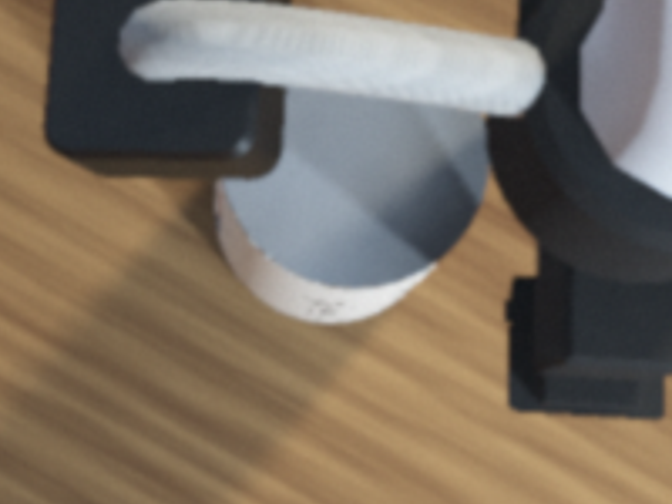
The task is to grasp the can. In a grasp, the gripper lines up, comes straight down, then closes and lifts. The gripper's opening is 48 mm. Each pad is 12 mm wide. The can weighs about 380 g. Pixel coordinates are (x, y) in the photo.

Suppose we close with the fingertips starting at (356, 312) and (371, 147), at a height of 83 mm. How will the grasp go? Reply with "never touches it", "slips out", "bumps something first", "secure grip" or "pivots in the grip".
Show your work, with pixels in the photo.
Way in: a finger hits the can at (355, 123).
Answer: bumps something first
